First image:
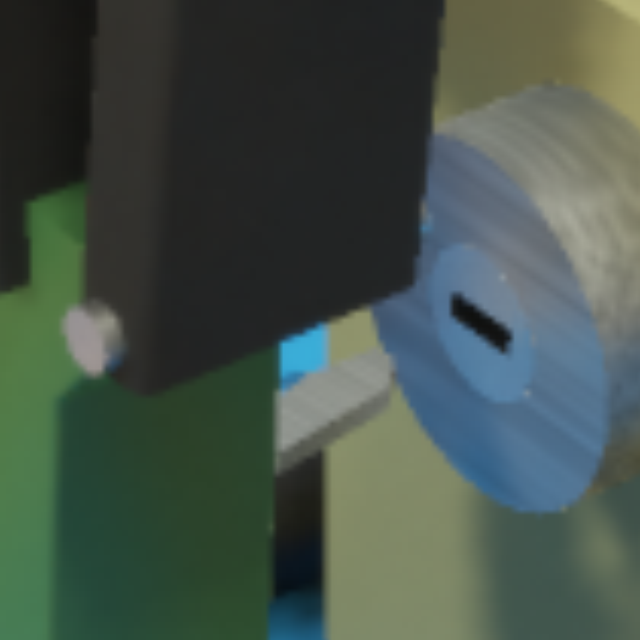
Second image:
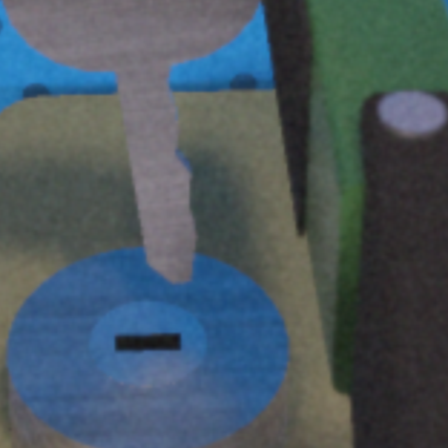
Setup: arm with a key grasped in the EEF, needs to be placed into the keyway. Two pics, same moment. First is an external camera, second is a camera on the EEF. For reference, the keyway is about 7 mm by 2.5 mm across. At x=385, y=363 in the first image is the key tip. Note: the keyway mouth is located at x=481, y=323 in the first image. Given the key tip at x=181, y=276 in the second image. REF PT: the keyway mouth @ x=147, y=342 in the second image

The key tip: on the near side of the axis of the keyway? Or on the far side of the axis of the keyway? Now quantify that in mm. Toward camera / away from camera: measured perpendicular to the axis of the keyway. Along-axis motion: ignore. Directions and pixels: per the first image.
Far side, 4.8 mm
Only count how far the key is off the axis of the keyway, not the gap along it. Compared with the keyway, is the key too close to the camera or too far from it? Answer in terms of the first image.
Too far
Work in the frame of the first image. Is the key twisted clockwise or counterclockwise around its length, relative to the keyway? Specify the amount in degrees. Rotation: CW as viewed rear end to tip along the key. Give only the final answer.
Clockwise, 1°
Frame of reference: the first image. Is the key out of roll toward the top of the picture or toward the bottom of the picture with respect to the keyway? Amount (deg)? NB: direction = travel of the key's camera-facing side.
Down, 1°
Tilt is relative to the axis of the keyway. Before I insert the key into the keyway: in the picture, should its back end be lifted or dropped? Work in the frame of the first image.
Lifted
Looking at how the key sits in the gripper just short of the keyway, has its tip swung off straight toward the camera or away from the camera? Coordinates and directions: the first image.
Its tip has swung 4° away from the camera.
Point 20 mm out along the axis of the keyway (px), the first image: x=265, y=415
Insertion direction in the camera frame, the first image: [0.76, -0.29, 0.58]
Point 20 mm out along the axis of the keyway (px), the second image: x=146, y=191
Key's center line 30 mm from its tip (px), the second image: x=143, y=36
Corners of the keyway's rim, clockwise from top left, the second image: x=114, y=335, x=180, y=333, x=181, y=350, x=115, y=352
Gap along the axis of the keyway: 6.2 mm
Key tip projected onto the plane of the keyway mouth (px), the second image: x=181, y=320
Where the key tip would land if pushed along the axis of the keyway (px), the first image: x=450, y=335
